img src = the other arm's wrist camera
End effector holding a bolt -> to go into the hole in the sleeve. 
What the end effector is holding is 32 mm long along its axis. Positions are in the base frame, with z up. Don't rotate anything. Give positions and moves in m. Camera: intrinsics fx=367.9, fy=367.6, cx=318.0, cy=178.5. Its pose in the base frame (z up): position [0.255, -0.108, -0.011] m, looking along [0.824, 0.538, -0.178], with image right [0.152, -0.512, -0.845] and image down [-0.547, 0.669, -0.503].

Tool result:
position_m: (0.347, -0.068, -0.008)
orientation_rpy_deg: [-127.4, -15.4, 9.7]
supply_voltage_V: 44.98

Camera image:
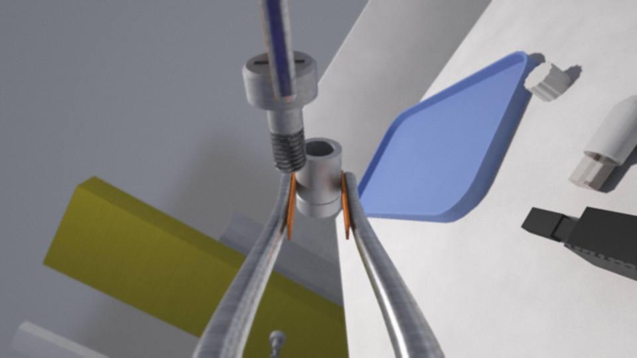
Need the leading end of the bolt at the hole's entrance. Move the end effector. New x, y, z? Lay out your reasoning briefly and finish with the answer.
Now at (0.347, -0.068, -0.008)
Move by (0.012, -0.003, -0.006)
x: 0.347 + 0.012 = 0.359
y: -0.068 - 0.003 = -0.071
z: -0.008 - 0.006 = -0.014
Answer: (0.359, -0.071, -0.014)
